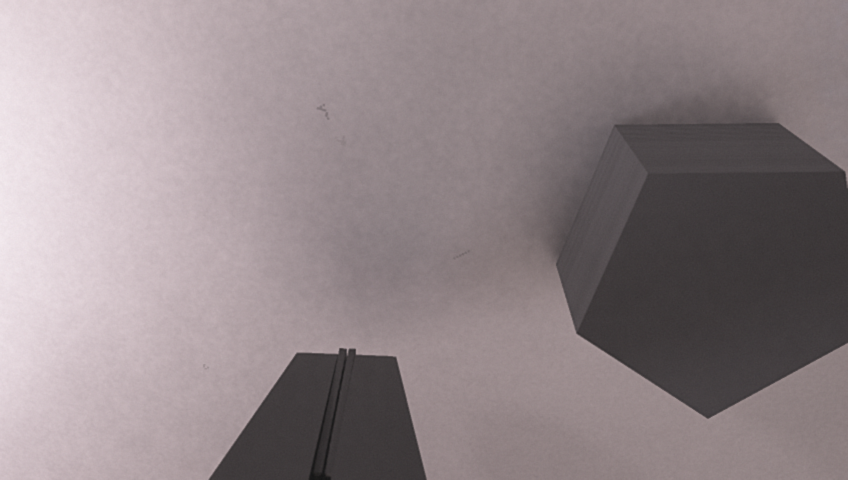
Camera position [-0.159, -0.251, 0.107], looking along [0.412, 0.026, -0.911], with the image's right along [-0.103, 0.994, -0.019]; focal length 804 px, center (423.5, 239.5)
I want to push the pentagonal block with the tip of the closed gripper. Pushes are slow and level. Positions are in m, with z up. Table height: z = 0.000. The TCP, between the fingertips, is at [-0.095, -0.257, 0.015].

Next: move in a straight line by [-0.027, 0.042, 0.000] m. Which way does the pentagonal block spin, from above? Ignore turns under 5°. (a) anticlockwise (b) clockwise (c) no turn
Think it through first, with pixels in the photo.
The push goes from [348, 380] to [693, 236].
In the photo, it goes mostly right.
The center of mass is at [703, 256]. Projected to the push's height, it's at [714, 272].
The push's line passes above the center of mass.
Pushing right, above the center of mass, turns it clockwise.
Answer: b
